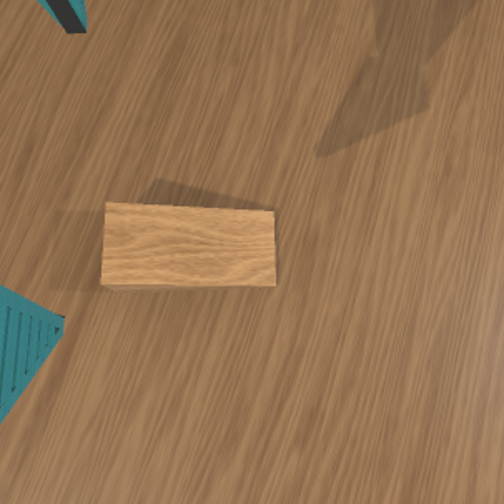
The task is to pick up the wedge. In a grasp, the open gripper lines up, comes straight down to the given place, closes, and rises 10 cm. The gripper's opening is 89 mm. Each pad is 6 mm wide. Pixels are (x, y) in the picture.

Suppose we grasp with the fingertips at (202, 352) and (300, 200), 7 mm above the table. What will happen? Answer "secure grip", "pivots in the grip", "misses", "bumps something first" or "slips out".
slips out
